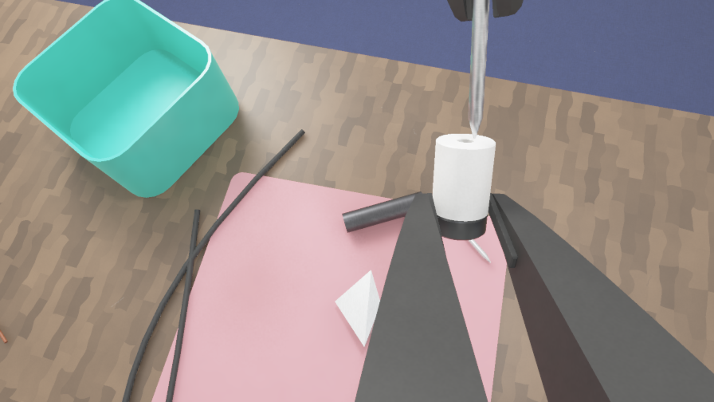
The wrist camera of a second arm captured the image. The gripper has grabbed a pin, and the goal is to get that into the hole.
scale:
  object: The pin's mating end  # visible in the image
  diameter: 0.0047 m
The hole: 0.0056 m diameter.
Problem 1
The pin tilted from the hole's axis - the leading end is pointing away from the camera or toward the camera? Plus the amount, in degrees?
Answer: Away, 4 degrees
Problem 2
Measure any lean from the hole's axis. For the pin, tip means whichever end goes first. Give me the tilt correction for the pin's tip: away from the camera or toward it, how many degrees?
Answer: Toward the camera, 4°
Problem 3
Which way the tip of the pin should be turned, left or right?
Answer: It should be turned to the left.
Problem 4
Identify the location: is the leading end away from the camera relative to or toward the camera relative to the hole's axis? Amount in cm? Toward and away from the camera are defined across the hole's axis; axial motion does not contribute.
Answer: Toward, 0.28 cm
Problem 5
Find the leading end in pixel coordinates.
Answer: [474, 138]
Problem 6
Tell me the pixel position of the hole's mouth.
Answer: [465, 140]
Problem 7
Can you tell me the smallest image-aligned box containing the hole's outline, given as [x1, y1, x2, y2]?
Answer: [457, 138, 474, 142]
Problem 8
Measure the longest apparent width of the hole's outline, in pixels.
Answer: 17 px
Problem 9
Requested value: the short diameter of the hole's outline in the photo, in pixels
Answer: 4 px
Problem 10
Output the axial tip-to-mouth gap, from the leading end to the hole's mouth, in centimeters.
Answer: 0.16 cm
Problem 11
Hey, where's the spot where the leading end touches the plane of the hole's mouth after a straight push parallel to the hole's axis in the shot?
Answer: [474, 143]
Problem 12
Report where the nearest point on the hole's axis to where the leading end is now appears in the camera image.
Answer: [466, 135]
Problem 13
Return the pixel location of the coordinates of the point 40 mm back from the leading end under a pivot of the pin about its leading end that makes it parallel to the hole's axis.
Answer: [487, 6]
